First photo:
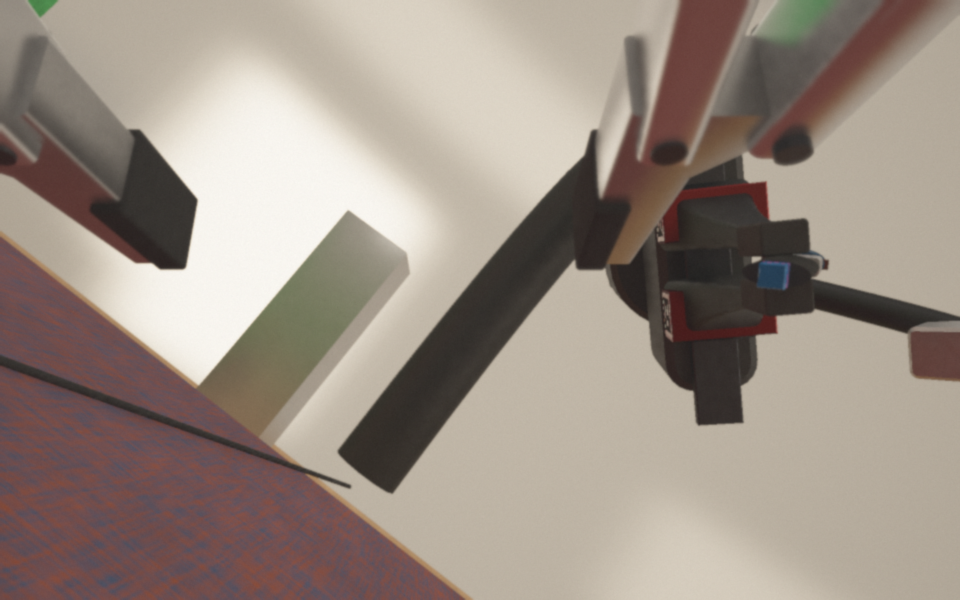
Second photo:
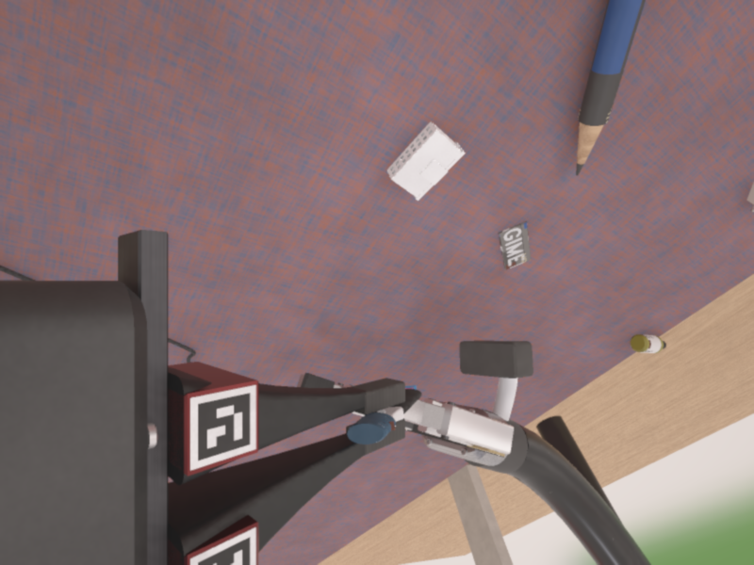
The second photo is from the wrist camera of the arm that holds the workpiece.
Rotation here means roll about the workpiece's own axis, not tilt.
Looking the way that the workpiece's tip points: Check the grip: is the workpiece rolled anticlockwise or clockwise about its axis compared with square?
Anticlockwise
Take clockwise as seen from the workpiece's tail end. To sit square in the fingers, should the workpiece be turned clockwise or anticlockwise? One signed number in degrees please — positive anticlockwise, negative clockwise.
-9
